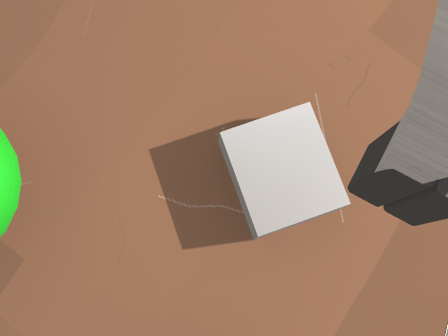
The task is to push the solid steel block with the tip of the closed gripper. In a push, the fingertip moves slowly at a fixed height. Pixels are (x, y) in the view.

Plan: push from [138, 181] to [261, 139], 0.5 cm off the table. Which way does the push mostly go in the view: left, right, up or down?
right

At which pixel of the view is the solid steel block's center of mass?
[281, 171]

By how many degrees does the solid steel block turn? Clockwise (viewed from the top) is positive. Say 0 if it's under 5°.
35
